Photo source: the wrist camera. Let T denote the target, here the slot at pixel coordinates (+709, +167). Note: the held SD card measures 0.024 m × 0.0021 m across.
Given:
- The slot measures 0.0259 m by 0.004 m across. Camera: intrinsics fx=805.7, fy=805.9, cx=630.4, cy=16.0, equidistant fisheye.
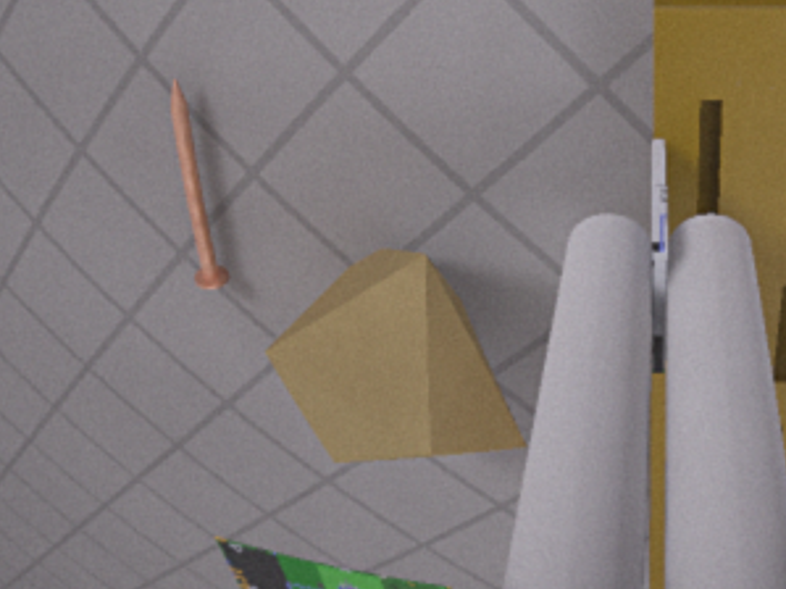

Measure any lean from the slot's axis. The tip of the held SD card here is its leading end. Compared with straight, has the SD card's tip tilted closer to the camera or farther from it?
Closer to the camera.

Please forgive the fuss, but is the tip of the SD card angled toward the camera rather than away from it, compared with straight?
Yes

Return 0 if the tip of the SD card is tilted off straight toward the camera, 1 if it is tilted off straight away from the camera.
0

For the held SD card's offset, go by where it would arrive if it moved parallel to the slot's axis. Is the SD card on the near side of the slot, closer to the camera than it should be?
No

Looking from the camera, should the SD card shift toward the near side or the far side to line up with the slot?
Near side

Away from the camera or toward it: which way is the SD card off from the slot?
away

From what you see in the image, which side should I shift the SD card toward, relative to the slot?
The right

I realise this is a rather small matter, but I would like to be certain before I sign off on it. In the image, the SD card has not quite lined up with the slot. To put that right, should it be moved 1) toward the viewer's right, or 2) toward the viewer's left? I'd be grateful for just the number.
1
